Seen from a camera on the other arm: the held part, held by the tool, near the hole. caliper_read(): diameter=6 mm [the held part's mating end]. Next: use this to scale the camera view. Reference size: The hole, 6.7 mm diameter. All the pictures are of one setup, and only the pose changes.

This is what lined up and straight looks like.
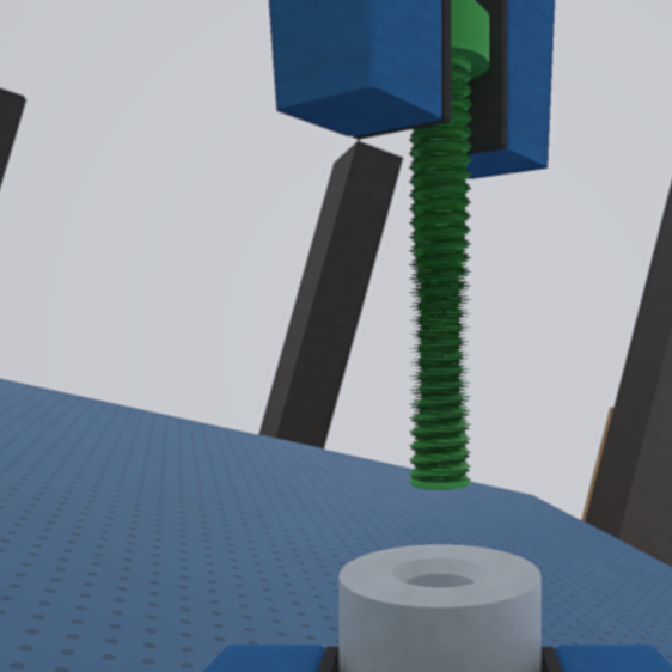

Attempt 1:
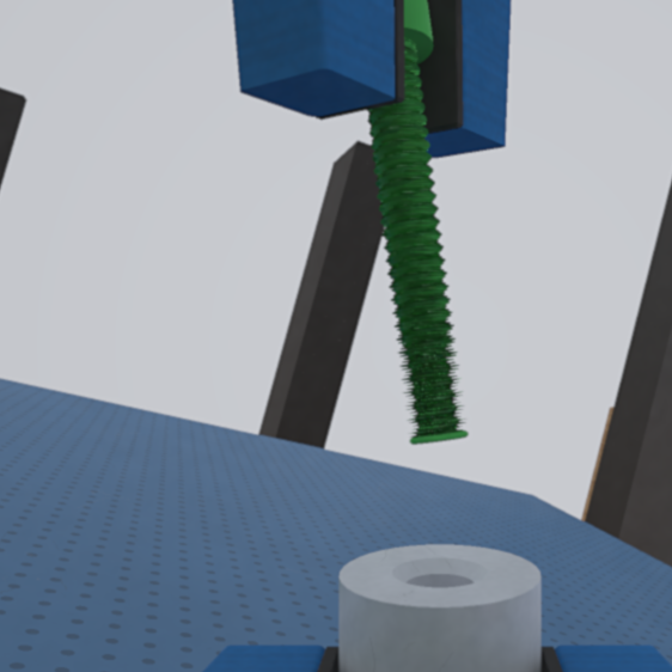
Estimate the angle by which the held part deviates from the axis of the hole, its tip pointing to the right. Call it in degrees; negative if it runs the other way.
+7.6
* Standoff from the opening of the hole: 12.2 mm

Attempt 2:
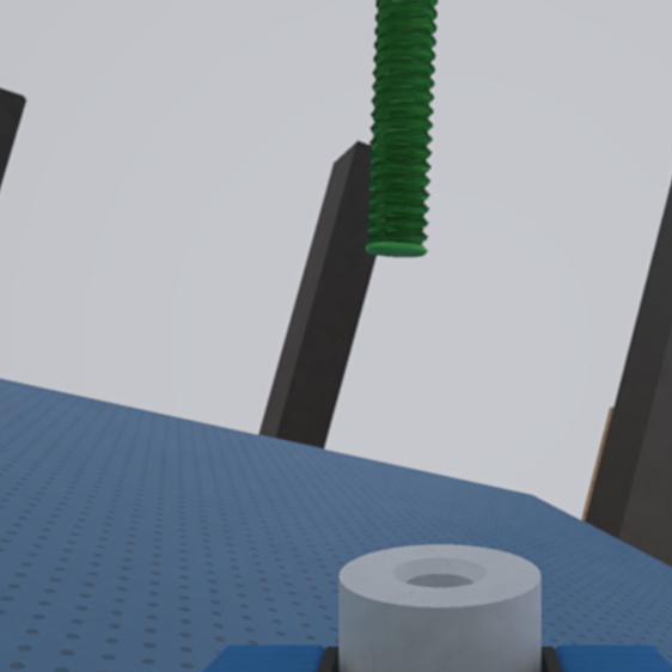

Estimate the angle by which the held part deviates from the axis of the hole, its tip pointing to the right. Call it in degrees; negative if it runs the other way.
-2.3
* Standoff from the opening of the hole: 30.0 mm

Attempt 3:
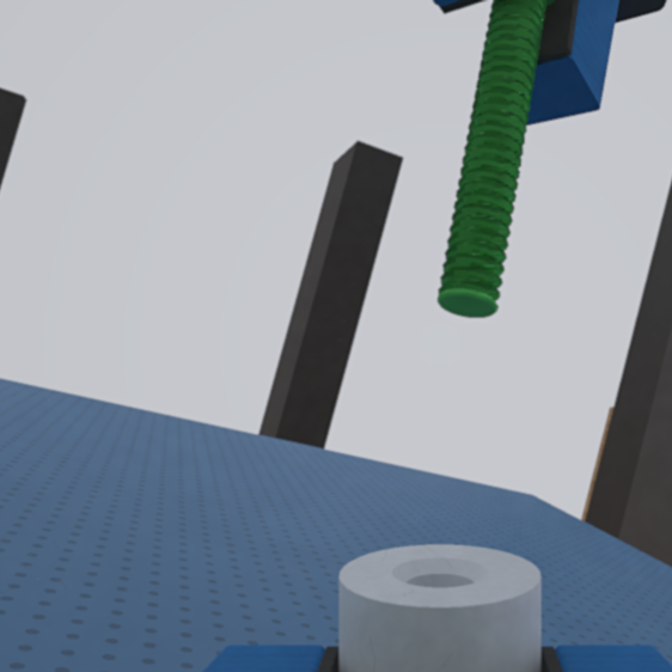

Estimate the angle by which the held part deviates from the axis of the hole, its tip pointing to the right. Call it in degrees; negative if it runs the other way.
-9.4
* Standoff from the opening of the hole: 25.0 mm

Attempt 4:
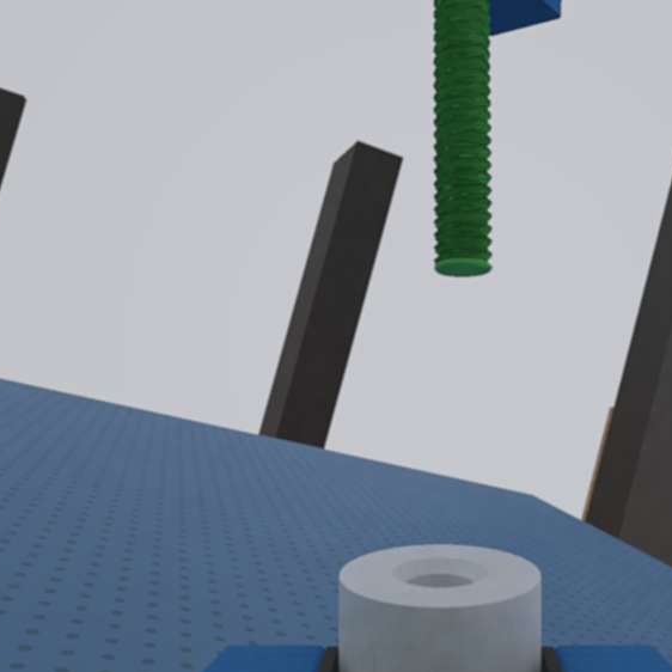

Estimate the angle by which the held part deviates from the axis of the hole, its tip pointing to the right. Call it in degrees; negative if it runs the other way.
+0.2
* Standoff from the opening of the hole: 28.8 mm

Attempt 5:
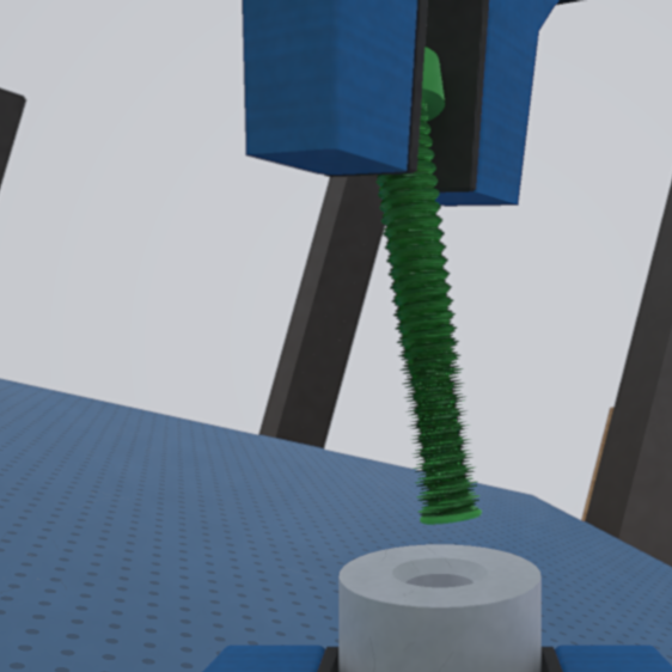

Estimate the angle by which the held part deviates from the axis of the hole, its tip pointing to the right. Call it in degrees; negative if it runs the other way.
+7.6
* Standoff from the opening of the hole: 5.5 mm

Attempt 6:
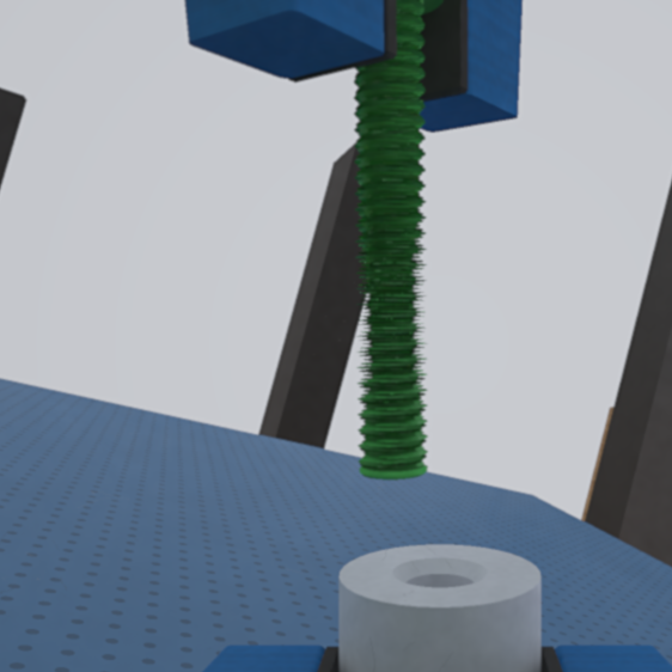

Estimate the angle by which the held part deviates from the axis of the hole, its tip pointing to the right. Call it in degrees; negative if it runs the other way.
+0.5
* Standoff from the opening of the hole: 10.7 mm

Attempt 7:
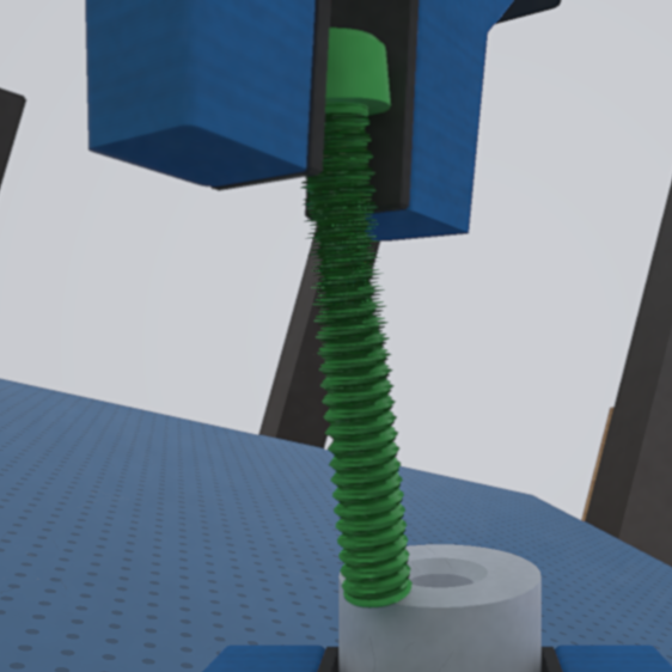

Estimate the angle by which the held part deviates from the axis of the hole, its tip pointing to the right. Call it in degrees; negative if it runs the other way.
+5.0
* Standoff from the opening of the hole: 0.5 mm
